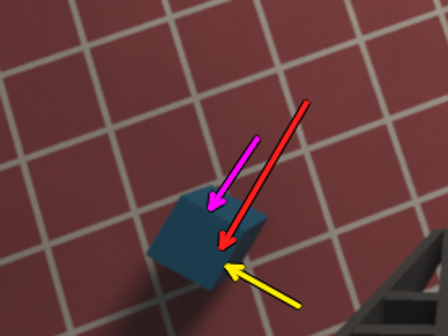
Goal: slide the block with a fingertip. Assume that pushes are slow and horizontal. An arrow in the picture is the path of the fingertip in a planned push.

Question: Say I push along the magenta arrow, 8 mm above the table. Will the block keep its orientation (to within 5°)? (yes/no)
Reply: no
